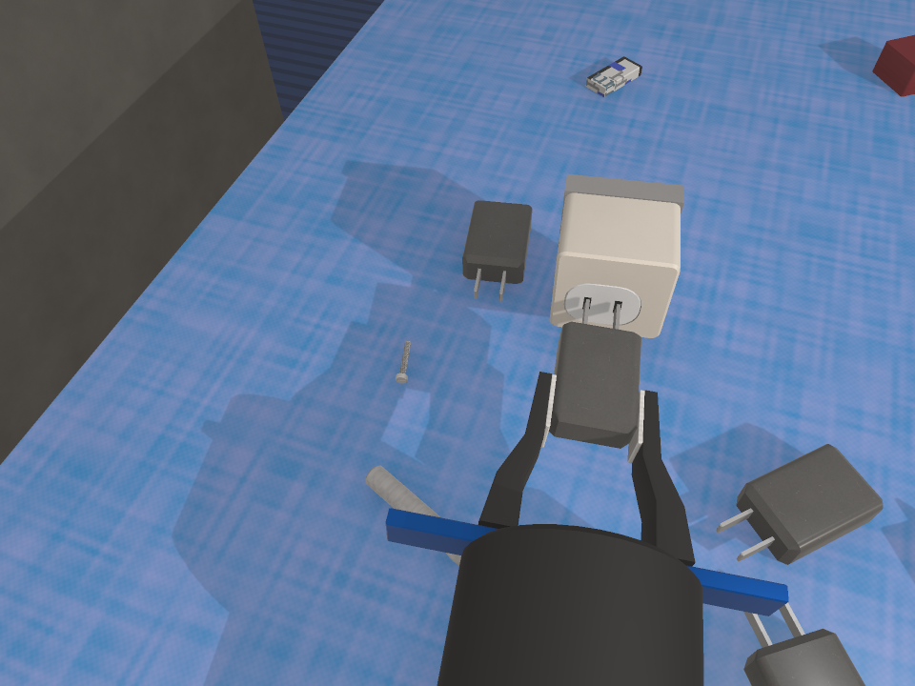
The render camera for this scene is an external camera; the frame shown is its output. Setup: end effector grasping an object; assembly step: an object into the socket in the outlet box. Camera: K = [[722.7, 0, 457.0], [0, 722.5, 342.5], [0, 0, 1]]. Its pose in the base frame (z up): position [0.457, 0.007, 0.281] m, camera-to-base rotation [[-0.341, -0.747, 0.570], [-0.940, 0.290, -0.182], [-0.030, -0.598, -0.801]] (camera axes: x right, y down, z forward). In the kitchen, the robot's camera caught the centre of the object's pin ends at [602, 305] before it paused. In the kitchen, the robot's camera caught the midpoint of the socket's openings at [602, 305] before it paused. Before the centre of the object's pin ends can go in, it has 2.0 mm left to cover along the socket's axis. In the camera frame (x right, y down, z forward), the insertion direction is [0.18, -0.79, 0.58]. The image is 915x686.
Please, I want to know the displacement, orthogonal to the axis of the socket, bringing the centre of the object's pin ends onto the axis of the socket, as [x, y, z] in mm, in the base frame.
[-0.1, -0.2, -2.1]
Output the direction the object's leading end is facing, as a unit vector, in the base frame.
[0.86, -0.51, 0.04]
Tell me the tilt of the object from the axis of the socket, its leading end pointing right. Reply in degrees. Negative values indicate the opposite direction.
0
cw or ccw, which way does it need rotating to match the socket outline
ccw
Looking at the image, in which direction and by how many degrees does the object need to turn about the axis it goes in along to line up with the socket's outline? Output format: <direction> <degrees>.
counterclockwise 4
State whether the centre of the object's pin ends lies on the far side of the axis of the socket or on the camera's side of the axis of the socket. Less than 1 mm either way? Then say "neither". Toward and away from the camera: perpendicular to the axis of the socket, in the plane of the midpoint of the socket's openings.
camera's side
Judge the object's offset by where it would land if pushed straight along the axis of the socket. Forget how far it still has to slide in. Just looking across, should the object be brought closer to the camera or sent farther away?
farther away
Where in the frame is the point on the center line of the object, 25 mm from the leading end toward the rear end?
[597, 355]
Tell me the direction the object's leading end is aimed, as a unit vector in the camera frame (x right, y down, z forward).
[0.18, -0.81, 0.55]
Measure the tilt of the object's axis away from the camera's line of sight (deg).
52
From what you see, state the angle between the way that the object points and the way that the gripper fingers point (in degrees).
2
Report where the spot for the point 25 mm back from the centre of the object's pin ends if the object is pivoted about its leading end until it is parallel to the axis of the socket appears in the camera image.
[597, 353]
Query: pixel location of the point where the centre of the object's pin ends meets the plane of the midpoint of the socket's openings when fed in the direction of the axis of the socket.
[602, 302]
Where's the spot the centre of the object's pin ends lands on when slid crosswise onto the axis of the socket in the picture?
[601, 308]
